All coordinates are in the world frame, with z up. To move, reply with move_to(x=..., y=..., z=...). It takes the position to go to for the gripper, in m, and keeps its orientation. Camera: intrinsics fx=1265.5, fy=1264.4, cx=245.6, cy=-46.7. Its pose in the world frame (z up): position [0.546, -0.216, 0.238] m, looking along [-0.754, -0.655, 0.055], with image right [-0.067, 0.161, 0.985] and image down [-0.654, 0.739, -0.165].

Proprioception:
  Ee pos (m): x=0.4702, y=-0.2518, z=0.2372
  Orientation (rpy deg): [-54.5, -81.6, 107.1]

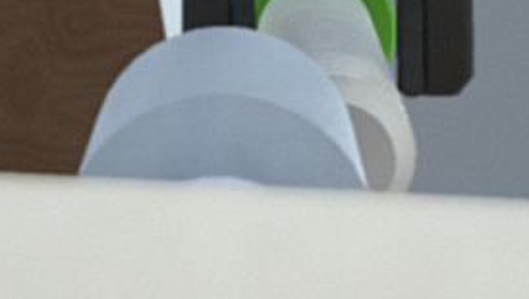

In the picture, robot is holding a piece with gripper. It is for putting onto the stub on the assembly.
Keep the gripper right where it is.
move_to(x=0.4702, y=-0.2518, z=0.2372)
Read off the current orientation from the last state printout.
[-54.5, -81.6, 107.1]
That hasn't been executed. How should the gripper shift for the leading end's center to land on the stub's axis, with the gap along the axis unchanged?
move_to(x=0.4681, y=-0.2488, z=0.2464)
